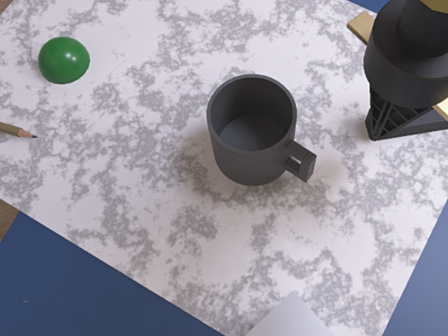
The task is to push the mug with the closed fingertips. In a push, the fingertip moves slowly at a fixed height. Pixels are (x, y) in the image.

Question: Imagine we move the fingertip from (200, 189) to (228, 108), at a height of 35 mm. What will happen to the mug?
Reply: It slides, and turns clockwise by about 50° (seen from above).
